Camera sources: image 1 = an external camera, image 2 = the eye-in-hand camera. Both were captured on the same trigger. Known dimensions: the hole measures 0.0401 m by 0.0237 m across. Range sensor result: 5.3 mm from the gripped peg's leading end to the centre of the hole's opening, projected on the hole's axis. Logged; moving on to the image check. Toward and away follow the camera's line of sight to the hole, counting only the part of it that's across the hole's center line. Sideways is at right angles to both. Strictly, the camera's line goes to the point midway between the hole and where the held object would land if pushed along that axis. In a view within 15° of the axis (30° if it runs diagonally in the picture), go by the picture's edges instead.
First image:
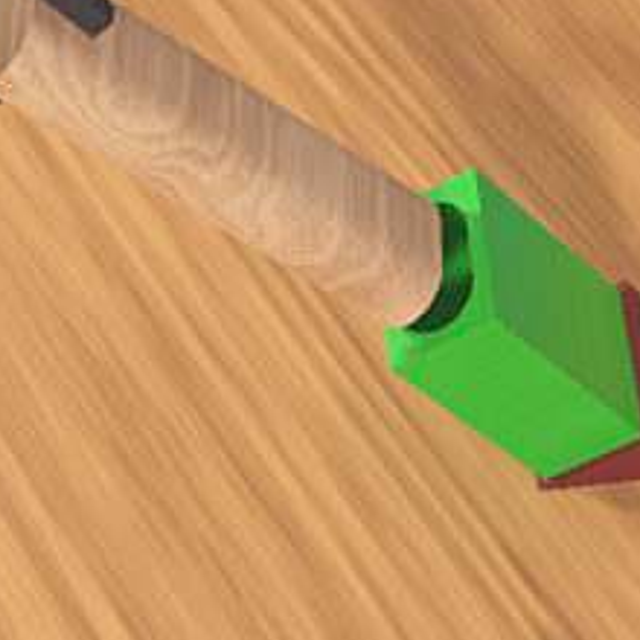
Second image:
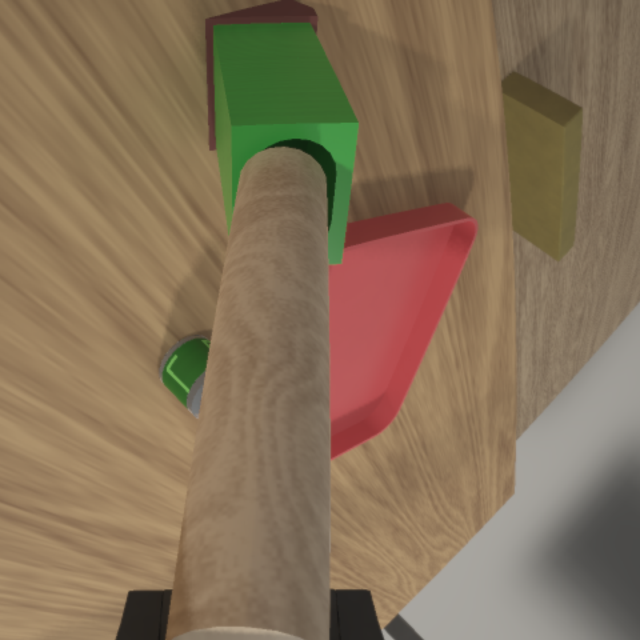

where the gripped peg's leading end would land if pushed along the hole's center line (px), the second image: (278, 200)
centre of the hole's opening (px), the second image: (291, 200)
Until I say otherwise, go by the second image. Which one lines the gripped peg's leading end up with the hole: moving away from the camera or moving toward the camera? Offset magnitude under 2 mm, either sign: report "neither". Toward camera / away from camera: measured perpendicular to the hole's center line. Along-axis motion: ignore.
neither
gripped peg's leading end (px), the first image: (409, 263)
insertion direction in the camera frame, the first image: [0.54, 0.45, 0.71]
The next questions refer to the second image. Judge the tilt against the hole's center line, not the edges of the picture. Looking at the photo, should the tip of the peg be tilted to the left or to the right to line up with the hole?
To the left.
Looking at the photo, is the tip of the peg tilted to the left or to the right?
To the right.
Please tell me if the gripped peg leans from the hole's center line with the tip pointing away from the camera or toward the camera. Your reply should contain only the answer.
away
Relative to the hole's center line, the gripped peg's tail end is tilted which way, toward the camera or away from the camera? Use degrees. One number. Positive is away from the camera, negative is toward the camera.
-7
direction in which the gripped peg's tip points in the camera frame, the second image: [0.05, -0.79, 0.61]
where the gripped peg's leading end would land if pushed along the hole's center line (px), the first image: (421, 272)
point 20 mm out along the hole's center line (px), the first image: (387, 231)
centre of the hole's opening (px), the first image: (432, 266)
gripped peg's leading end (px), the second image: (281, 211)
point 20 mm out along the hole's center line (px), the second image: (303, 244)
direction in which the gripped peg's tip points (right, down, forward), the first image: [0.69, 0.44, 0.58]
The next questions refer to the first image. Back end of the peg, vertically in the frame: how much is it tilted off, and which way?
5°, down
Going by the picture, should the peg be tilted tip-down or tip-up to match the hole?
tip-down
